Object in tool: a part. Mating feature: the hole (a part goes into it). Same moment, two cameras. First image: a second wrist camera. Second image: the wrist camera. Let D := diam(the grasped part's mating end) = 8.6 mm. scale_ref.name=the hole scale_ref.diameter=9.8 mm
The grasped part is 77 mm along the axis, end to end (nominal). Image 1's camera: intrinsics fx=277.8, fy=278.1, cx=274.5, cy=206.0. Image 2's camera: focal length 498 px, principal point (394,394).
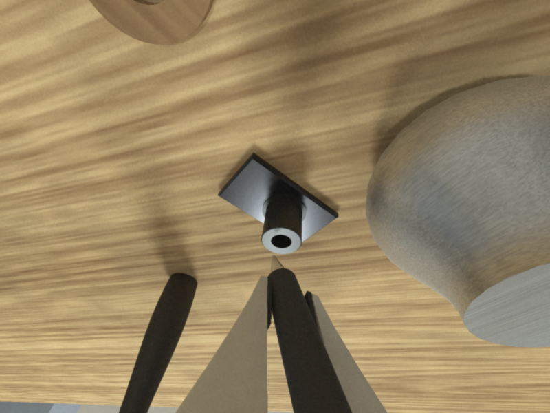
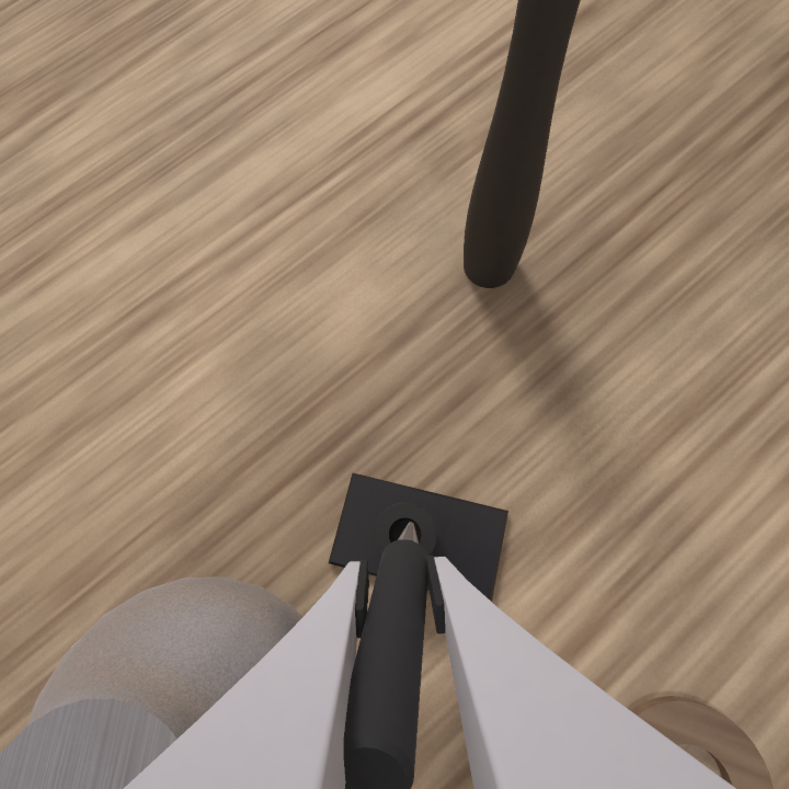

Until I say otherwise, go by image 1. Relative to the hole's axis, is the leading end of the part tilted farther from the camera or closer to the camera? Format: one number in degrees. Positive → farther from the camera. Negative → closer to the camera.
25

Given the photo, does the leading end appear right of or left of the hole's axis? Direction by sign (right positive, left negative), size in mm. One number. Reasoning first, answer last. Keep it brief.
Leading end at (273,256), hole at (281,241)
Gap along the axis ≈ 8.0 mm
Pushed straight in, it lands at (274,243)
Its miss has a component of 6.2 px left
Scale that way ≈ 2.11 px/mm
Offset = 6.2 / 2.11 = 2.9 mm
=> -2.9

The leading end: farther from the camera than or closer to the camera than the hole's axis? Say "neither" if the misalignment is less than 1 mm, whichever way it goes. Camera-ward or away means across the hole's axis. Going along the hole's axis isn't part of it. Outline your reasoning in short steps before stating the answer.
Leading end at (273,256), hole at (281,241)
Gap along the axis ≈ 8.0 mm
Pushed straight in, it lands at (274,243)
Its miss has a component of 2.4 px farther from the camera
Scale that way ≈ 1.39 px/mm
Offset = 2.4 / 1.39 = 1.7 mm
=> farther

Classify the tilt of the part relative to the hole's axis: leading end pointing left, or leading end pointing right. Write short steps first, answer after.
Leading end at (273,256)
50 mm back along its center line: (299,340)
If it were straight, that would be at (258,381)
The difference has a component of 34.6 px right
At about 3.31 px/mm, that's 34.6 / 3.31 = 10.5 mm
Its tail end leans asin(10.5 / 50) = 12° that way, so its leading end points left
=> left
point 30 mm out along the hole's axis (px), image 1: (275,299)
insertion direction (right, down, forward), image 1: [0.09, -0.66, 0.74]
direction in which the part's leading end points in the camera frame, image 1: [-0.15, -0.30, 0.94]
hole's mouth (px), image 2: (404,534)
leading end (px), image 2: (411,524)
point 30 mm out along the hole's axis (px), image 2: (399,533)
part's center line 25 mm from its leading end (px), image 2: (403,571)
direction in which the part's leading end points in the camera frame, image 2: [0.11, -0.20, 0.97]
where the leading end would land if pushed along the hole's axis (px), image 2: (411,525)
